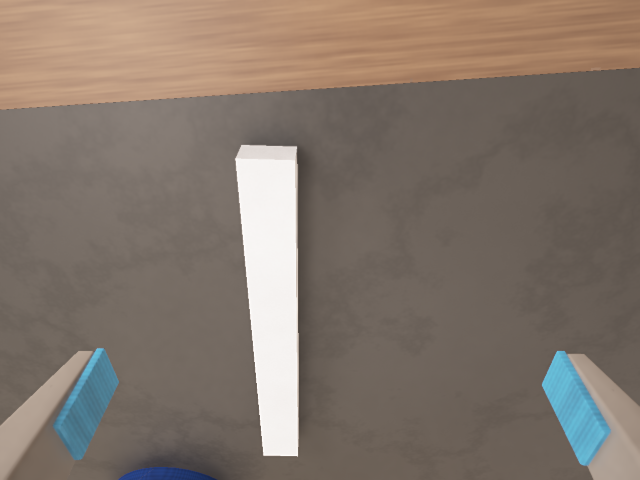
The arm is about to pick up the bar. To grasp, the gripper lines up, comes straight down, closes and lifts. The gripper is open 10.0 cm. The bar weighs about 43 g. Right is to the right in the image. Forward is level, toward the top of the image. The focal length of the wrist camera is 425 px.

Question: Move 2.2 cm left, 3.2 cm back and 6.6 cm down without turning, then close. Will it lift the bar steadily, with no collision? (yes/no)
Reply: no

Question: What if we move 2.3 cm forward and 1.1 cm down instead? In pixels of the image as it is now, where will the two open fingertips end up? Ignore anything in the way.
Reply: (106, 257) and (557, 257)

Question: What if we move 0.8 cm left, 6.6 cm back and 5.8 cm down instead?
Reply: (192, 356) and (425, 358)

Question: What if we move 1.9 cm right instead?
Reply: (195, 365) and (633, 368)

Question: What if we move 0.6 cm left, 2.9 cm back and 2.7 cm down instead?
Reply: (154, 353) and (465, 355)
